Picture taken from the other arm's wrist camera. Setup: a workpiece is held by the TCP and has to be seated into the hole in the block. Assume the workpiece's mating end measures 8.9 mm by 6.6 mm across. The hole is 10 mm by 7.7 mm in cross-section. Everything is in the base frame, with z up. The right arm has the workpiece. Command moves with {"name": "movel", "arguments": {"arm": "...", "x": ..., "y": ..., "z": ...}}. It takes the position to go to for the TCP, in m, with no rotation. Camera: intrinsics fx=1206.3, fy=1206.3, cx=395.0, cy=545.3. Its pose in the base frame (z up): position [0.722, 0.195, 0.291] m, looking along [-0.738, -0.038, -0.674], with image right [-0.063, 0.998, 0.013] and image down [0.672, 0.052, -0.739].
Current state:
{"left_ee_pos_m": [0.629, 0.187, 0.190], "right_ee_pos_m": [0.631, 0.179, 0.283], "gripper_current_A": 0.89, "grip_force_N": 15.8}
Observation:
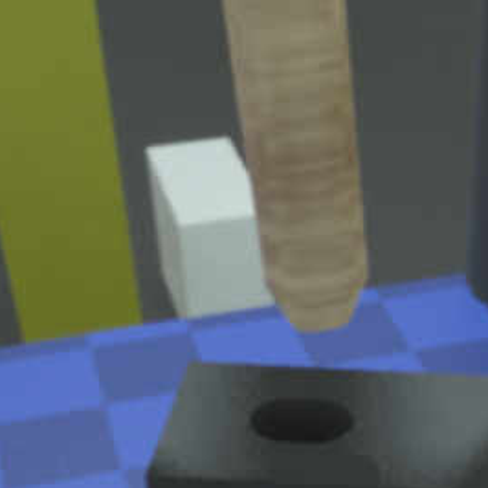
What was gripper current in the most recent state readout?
0.89 A
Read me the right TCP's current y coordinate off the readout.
0.179
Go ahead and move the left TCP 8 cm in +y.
{"name": "movel", "arguments": {"arm": "left", "x": 0.629, "y": 0.267, "z": 0.190}}
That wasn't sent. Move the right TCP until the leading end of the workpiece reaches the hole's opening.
{"name": "movel", "arguments": {"arm": "right", "x": 0.631, "y": 0.177, "z": 0.271}}
